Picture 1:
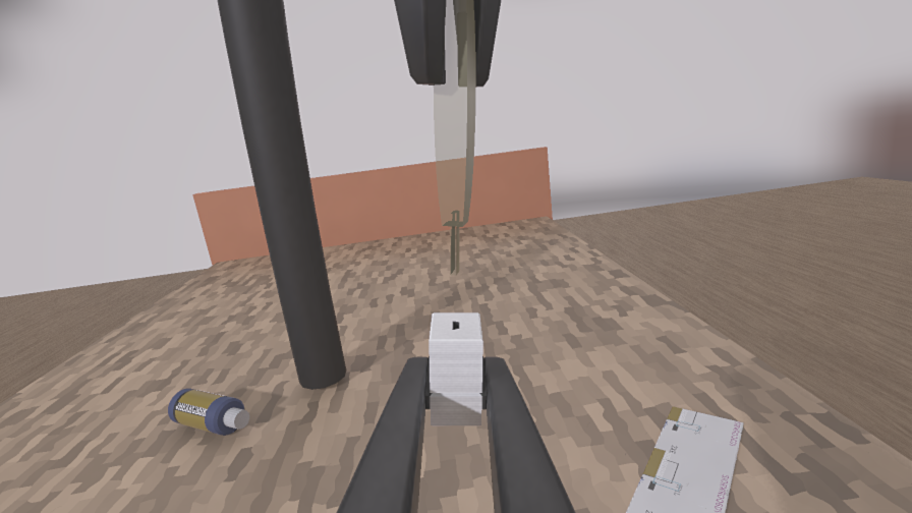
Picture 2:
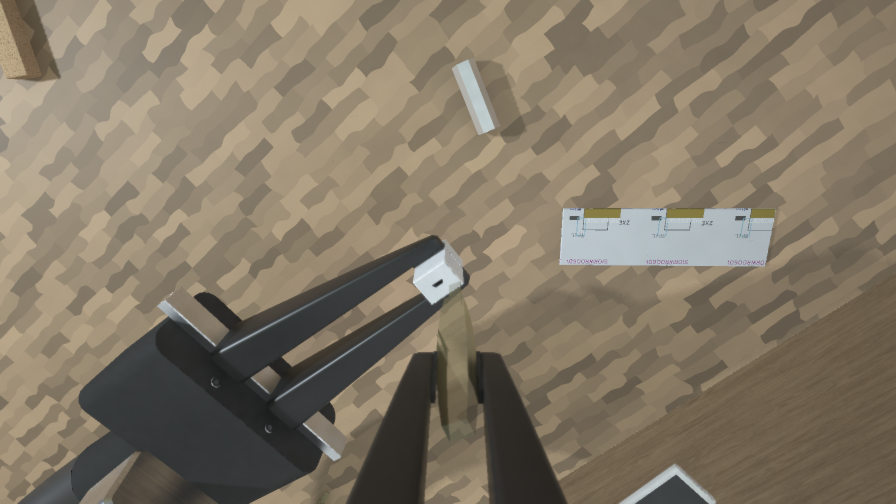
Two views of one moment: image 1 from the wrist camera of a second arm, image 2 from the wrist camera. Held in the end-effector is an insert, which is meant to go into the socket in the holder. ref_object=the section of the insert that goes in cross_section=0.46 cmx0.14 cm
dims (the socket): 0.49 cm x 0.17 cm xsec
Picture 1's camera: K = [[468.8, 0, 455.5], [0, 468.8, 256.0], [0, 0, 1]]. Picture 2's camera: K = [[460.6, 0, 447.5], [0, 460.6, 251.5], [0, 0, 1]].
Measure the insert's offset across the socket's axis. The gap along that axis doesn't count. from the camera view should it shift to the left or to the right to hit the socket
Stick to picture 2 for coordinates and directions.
to the left

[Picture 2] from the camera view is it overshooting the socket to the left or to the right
to the right

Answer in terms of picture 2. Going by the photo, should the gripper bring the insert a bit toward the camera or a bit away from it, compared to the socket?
A bit away from the camera, 5.3 mm.

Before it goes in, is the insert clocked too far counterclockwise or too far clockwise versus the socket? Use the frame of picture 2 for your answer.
clockwise

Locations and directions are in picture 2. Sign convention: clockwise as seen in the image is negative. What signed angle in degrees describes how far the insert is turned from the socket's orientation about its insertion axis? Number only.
-14
